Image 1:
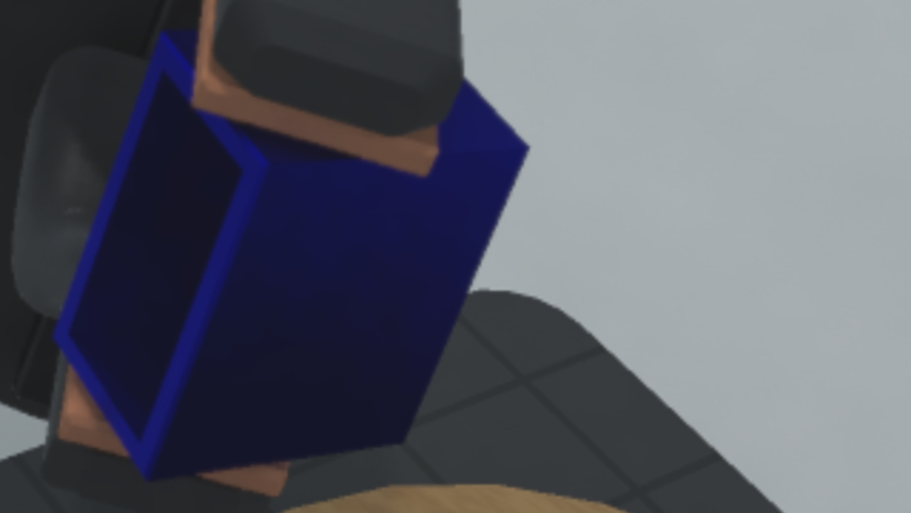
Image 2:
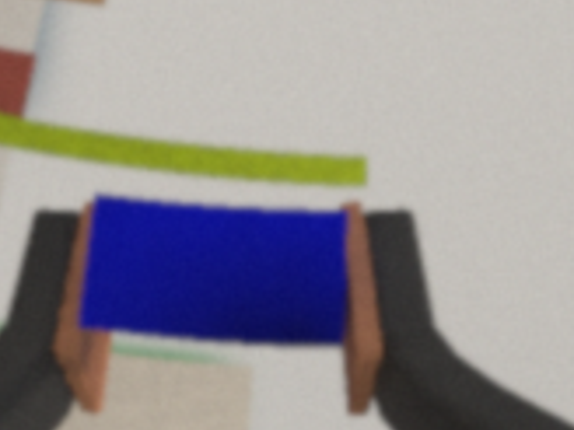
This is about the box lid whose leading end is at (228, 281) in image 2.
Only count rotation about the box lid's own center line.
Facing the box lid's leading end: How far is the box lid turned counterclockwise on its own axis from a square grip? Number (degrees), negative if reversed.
4
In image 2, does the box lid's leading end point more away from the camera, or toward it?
away
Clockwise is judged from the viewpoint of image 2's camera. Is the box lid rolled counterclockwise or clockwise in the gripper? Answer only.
clockwise
